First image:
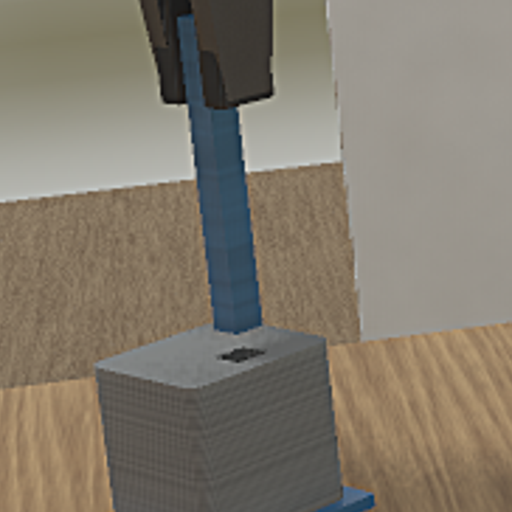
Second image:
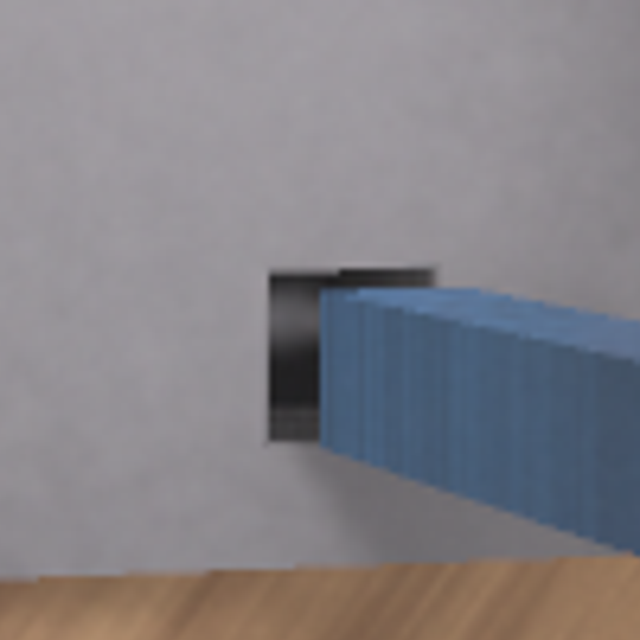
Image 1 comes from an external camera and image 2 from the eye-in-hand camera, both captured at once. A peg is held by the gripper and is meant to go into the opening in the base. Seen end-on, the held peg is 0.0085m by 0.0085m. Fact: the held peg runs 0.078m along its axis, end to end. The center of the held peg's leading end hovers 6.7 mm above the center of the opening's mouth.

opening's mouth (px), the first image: (241, 354)
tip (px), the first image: (238, 327)
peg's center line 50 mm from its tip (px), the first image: (215, 129)
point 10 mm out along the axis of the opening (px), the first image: (236, 315)
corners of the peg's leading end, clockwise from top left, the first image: (214, 330), (240, 321), (263, 325), (236, 334)
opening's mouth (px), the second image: (353, 355)
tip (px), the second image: (394, 367)
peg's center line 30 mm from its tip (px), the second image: (595, 420)
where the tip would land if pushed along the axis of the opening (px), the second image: (356, 357)
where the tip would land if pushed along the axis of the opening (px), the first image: (242, 354)
